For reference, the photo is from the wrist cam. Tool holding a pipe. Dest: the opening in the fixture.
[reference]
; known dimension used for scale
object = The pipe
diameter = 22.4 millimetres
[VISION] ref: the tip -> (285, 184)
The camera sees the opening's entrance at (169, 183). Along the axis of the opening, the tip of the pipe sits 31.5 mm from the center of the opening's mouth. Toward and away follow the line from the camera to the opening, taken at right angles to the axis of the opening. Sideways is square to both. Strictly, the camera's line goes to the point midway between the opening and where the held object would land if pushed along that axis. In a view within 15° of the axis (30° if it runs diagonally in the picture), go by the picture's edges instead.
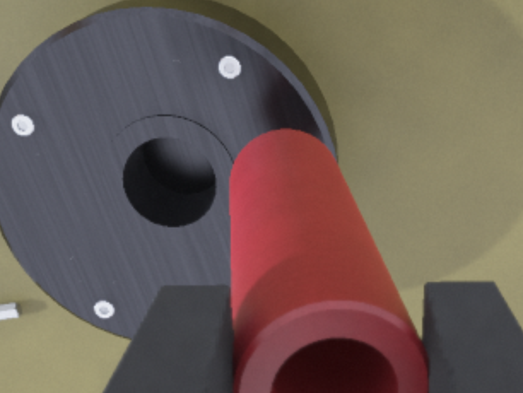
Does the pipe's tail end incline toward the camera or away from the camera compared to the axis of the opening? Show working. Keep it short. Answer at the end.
Tip at (285, 184)
50 mm back along its center line: (308, 281)
If it were straight, that would be at (272, 293)
The difference has a component of 21.9 px toward the camera
At about 6.21 px/mm, that's 21.9 / 6.21 = 3.5 mm
Its tail end leans asin(3.5 / 50) = 4° that way, so its tip points away from the camera
=> toward
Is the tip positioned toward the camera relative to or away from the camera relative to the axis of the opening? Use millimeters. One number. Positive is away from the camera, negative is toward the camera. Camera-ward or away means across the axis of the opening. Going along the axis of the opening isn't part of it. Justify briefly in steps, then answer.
Tip at (285, 184), opening at (169, 183)
Gap along the axis ≈ 31.5 mm
Pushed straight in, it lands at (290, 142)
Its miss has a component of 80.5 px toward the camera
Scale that way ≈ 4.01 px/mm
Offset = 80.5 / 4.01 = 20.1 mm
=> -20.1
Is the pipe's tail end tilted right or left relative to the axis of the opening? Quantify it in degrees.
5 deg right
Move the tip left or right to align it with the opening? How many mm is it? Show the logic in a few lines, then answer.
Tip at (285, 184), opening at (169, 183)
Gap along the axis ≈ 31.5 mm
Pushed straight in, it lands at (290, 142)
Its miss has a component of 101.3 px right
Scale that way ≈ 4.24 px/mm
Offset = 101.3 / 4.24 = 23.9 mm
=> 23.9 mm left
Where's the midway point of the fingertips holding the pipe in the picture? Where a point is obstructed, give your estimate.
(328, 355)
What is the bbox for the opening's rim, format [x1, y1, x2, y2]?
[122, 137, 216, 226]
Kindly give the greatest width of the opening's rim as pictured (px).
96
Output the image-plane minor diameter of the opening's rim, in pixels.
87
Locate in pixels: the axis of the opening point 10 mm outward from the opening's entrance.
(162, 197)
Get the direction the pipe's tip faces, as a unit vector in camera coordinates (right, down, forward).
[-0.11, -0.43, 0.90]
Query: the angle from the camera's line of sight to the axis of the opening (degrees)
21
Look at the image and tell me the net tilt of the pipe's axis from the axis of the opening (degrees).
6
